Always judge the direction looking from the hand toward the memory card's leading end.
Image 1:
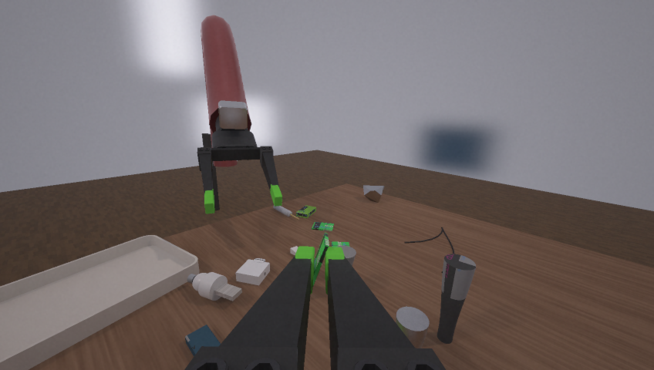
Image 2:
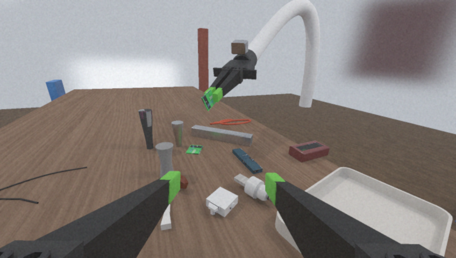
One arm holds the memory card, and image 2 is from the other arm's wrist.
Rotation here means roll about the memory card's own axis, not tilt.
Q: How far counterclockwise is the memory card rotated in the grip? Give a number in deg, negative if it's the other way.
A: -20
